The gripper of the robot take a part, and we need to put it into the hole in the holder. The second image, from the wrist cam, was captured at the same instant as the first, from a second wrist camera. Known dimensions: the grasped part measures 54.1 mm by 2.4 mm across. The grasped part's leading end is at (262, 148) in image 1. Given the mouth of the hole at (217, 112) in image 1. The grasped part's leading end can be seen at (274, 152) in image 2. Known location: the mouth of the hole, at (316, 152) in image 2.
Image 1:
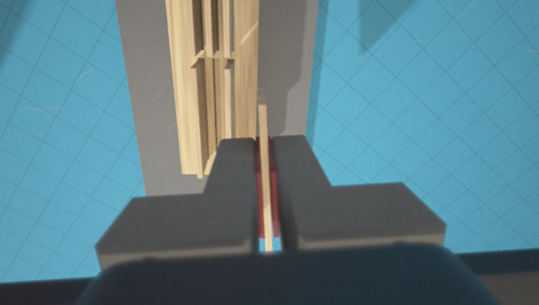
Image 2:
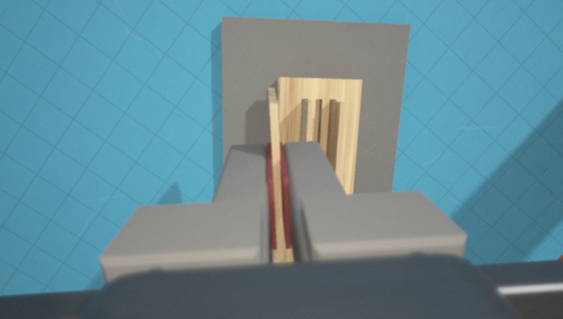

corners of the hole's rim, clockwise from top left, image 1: (212, 58), (219, 58), (222, 159), (216, 159)
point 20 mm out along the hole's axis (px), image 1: (213, 126)
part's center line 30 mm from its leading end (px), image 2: (276, 180)
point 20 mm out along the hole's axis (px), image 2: (322, 160)
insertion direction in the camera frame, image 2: [-0.05, -0.23, 0.97]
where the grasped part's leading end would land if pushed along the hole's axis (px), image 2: (272, 140)
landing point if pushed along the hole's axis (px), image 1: (261, 124)
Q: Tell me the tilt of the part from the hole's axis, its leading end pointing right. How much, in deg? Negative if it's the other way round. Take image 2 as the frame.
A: 0.3
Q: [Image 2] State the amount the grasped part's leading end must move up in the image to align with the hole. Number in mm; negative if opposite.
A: -6.6
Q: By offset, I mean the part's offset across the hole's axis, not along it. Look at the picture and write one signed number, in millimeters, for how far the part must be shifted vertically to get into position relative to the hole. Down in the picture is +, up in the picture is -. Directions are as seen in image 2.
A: +6.6 mm
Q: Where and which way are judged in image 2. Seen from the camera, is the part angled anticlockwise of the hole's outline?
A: Yes
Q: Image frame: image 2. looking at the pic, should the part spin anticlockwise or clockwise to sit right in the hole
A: clockwise
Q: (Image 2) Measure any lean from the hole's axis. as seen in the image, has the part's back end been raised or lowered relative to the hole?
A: it's been lowered.
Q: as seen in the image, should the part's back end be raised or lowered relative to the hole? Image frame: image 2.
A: it should be raised.
